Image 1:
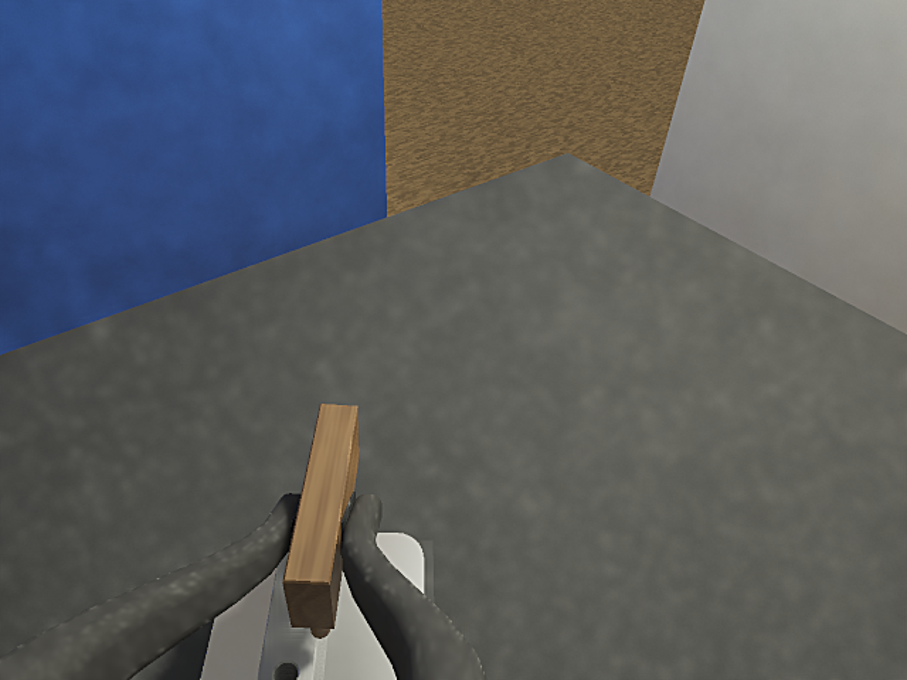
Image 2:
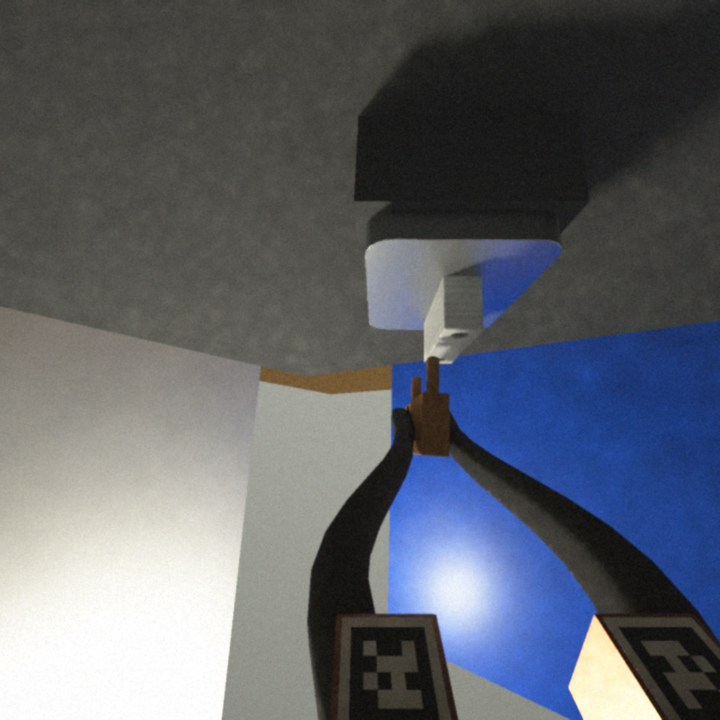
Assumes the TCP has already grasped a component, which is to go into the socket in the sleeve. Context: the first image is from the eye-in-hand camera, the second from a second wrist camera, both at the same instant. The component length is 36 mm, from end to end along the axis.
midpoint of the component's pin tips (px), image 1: (331, 562)
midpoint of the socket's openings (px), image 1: (295, 602)
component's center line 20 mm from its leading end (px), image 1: (327, 521)
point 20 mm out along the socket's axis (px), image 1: (286, 563)
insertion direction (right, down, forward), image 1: [-0.05, 0.73, 0.68]
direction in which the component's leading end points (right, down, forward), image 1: [-0.08, 0.72, 0.69]
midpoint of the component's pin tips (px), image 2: (424, 368)
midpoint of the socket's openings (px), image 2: (448, 349)
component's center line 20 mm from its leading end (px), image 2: (422, 414)
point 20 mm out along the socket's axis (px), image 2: (449, 397)
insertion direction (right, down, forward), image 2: [0.04, -0.97, 0.23]
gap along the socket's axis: 6.6 mm
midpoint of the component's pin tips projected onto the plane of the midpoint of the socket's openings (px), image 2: (423, 353)
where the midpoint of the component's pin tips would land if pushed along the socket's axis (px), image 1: (333, 574)
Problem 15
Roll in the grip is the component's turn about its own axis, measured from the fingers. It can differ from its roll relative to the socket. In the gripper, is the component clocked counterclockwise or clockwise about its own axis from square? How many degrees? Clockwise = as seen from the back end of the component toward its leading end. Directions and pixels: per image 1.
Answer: 0°
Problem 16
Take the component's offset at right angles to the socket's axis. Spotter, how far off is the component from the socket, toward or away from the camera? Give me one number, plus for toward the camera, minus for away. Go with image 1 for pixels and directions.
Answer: -5.0 mm
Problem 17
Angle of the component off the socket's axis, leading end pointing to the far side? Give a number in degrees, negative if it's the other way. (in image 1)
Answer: 2
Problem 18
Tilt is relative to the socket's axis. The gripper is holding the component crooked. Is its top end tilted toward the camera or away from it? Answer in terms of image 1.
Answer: toward
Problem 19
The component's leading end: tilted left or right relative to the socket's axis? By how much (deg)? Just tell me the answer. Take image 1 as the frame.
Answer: 2° left
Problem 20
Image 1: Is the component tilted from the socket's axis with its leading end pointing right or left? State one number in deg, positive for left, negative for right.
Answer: 2
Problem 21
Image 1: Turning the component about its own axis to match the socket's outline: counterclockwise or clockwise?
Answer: counterclockwise
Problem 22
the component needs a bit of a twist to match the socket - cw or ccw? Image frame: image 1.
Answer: ccw
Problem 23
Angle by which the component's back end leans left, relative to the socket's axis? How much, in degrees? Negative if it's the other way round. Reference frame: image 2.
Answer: 2
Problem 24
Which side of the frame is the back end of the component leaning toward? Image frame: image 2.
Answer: Left
